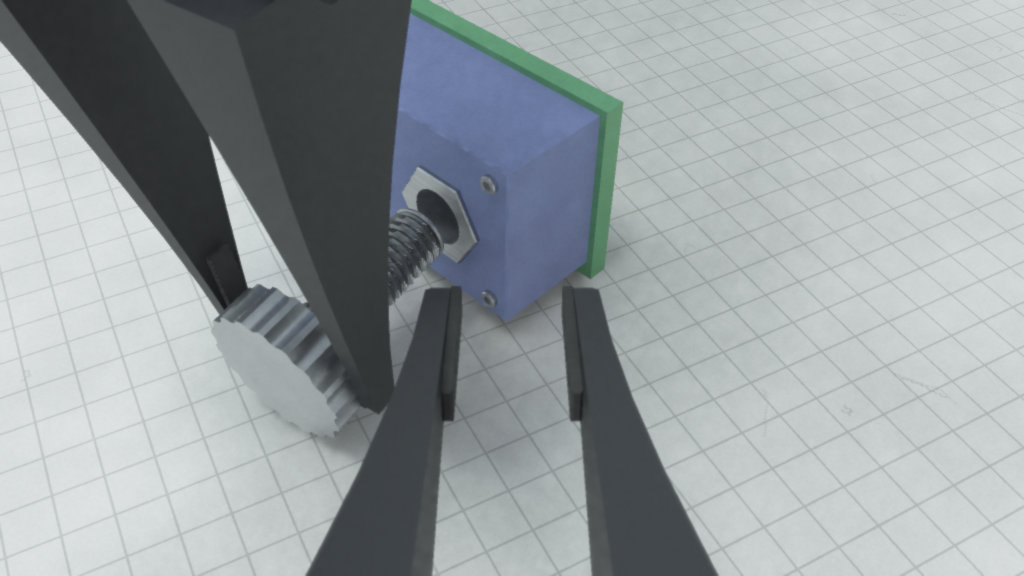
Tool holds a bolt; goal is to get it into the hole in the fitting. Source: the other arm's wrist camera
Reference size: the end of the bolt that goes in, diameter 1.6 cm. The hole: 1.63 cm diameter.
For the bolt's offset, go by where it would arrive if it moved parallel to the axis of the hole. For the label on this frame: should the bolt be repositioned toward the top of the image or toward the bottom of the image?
Top
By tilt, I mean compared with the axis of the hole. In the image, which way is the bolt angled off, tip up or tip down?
Tip up
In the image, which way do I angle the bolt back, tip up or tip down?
Tip down
